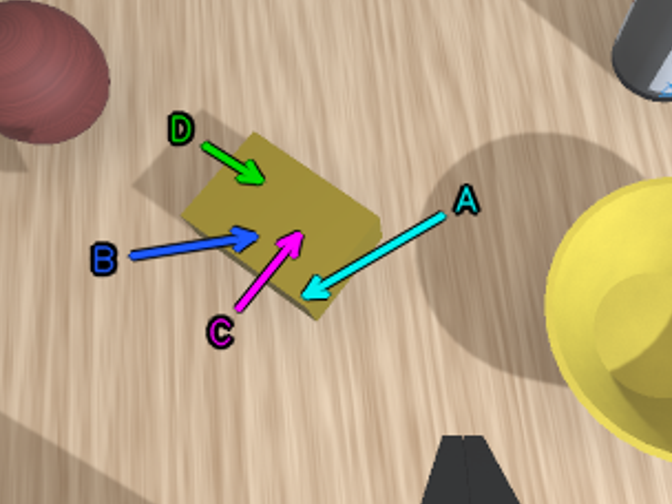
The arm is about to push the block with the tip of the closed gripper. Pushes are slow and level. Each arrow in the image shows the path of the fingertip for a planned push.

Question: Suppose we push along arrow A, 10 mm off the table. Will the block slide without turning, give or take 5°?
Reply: No.
